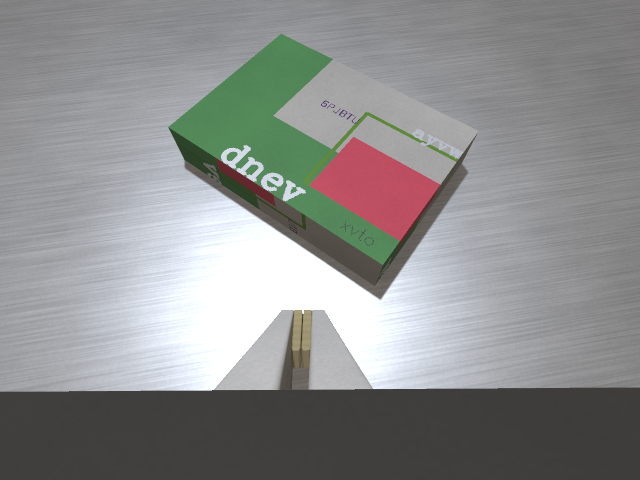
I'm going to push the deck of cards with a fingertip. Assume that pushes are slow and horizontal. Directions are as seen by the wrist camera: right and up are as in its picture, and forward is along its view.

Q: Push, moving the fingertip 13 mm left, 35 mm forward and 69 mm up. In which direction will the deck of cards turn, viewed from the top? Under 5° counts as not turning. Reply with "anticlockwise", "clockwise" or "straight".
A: clockwise

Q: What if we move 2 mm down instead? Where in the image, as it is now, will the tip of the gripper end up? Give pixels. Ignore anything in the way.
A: [303, 324]

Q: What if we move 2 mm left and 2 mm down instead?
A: [294, 327]
